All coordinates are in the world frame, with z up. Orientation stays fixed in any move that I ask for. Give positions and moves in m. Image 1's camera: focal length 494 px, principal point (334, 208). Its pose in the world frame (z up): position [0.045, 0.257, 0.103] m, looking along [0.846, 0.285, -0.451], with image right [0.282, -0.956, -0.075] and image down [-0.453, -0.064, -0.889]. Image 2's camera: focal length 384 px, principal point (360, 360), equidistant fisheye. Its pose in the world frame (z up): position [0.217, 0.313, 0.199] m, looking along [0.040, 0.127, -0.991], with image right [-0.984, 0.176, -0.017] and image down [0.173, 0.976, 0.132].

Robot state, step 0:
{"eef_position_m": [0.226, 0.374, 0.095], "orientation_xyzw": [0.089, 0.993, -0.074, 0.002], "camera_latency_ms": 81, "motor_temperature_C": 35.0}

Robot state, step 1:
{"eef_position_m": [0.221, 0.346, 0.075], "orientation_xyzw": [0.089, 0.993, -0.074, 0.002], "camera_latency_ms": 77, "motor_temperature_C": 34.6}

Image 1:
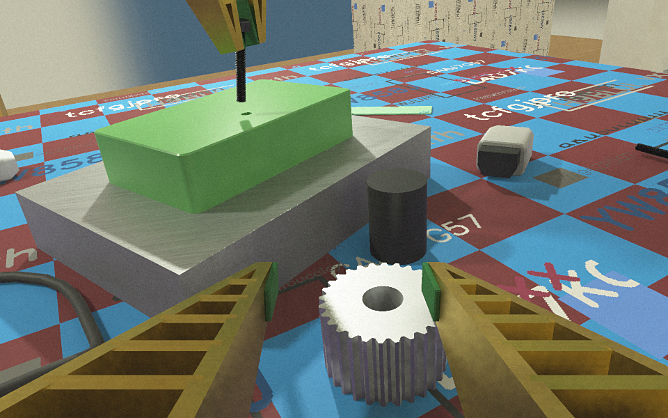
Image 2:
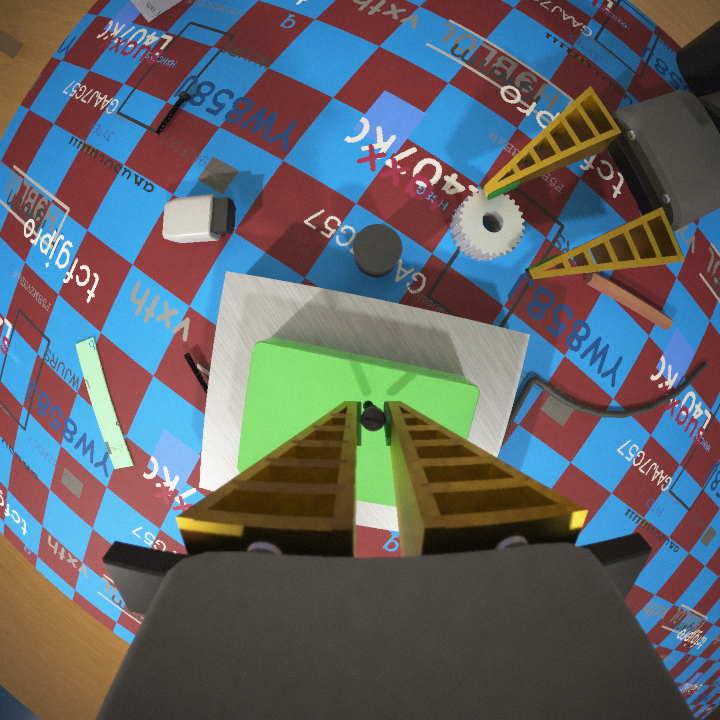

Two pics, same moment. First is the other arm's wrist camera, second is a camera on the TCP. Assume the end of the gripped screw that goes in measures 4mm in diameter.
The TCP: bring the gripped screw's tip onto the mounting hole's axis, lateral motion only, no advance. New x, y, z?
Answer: [0.223, 0.346, 0.075]
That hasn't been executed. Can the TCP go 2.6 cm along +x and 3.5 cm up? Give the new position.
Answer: [0.247, 0.346, 0.110]
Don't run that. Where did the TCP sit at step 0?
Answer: [0.226, 0.374, 0.095]
